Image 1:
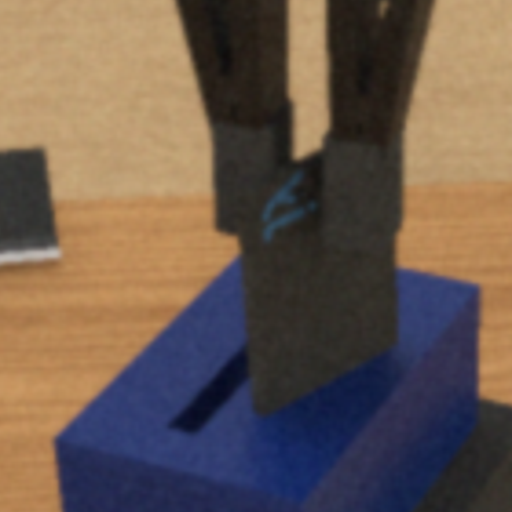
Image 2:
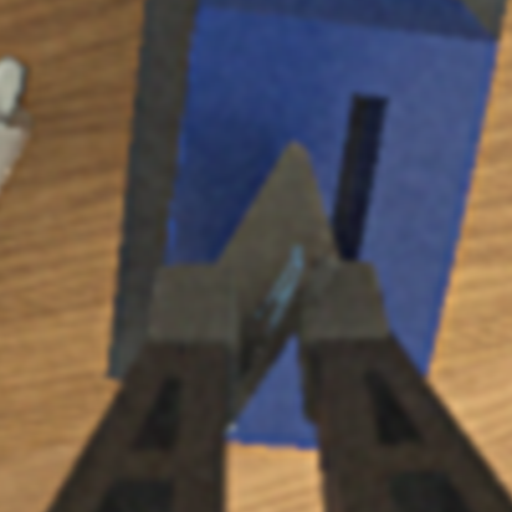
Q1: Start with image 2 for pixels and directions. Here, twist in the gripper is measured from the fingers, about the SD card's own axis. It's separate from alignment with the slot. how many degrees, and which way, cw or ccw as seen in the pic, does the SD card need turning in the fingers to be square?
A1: 30.4° ccw
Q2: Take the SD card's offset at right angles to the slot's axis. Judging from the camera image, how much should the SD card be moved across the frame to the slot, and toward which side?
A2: 12.8 mm toward the right
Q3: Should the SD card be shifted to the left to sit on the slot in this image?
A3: No
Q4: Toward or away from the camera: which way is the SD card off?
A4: Away from the camera
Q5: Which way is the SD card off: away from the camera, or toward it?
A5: away
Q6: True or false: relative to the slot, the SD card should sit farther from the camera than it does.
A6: False
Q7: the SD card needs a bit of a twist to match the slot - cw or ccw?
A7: ccw
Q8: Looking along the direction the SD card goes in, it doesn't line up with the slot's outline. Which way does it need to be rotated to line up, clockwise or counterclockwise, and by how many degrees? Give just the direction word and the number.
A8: counterclockwise 22.0
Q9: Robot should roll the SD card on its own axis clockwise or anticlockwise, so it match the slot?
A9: anticlockwise
